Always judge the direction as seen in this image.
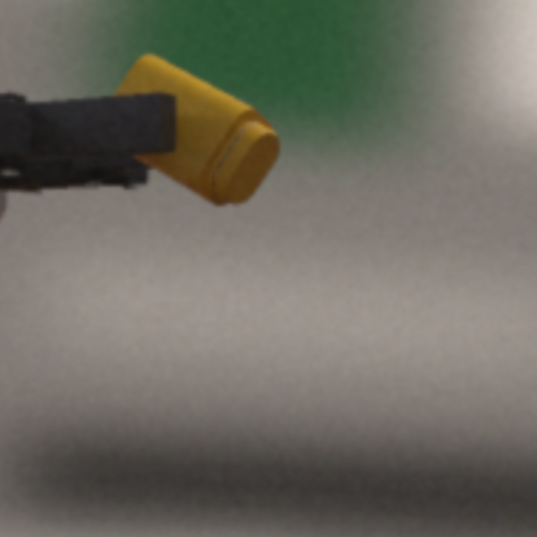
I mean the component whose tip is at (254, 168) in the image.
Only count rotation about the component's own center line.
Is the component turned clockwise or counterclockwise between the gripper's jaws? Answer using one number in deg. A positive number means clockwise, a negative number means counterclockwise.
20
